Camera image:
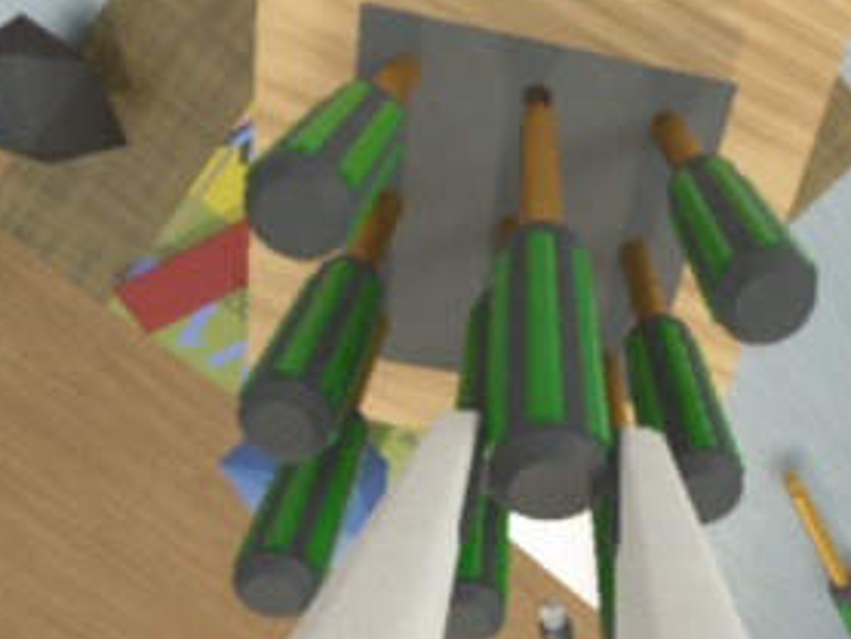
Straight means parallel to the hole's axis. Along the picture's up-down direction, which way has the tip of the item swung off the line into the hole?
Upward

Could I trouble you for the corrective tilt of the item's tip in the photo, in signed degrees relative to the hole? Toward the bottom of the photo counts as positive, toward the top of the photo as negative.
+8°
